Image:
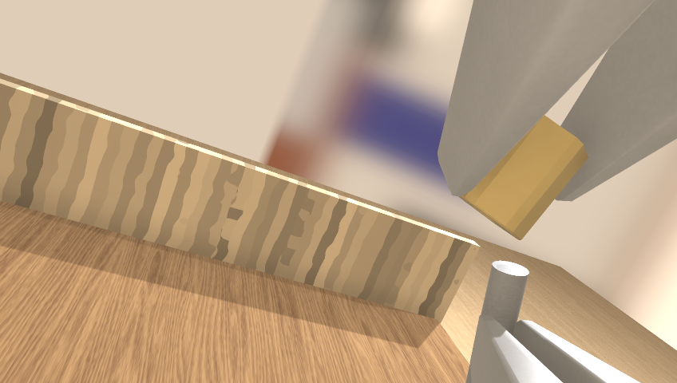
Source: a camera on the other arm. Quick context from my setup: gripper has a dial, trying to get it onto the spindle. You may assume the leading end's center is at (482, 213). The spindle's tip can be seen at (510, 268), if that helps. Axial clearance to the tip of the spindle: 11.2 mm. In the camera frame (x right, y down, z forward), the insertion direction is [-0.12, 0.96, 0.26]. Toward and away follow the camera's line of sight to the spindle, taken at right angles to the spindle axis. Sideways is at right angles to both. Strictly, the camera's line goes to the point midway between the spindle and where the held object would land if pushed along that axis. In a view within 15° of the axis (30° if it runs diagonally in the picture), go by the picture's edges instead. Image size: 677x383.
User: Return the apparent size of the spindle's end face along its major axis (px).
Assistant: 38
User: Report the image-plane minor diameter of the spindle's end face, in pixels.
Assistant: 12
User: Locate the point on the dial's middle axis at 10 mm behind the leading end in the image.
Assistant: (517, 170)
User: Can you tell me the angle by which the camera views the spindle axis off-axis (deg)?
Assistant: 70
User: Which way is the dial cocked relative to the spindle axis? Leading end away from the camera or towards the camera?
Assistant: towards
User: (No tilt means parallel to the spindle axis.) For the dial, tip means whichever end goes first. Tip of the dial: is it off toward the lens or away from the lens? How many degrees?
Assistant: Toward the lens, 18°
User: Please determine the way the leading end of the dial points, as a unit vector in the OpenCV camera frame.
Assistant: [-0.60, 0.80, 0.11]
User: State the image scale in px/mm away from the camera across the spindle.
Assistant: 1.8
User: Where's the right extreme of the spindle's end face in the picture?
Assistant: (529, 272)
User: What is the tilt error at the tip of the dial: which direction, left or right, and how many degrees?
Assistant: Left, 25°
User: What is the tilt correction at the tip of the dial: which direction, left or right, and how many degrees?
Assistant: Right, 25°
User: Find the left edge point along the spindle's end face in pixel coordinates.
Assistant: (492, 263)
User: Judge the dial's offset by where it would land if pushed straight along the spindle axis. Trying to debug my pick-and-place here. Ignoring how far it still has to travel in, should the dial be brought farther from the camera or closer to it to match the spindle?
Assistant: Farther
